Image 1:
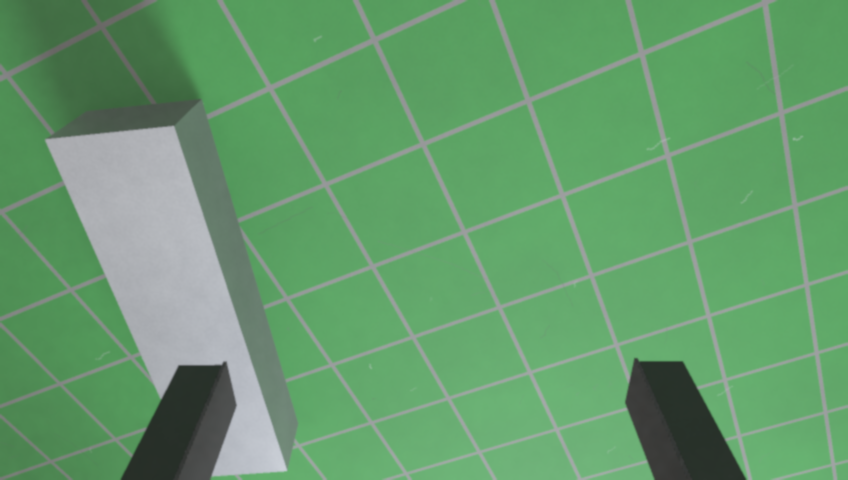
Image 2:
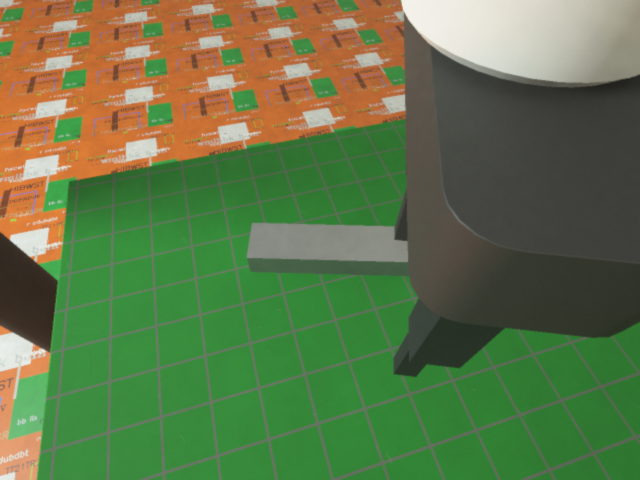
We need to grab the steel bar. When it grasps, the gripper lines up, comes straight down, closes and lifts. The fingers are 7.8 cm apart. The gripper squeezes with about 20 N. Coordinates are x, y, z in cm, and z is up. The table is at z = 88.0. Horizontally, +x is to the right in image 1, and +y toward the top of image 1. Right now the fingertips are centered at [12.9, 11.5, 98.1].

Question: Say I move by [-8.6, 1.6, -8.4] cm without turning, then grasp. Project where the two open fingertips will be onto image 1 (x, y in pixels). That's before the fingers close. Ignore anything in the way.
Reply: [13, 148] and [271, 145]

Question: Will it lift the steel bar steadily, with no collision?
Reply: No.
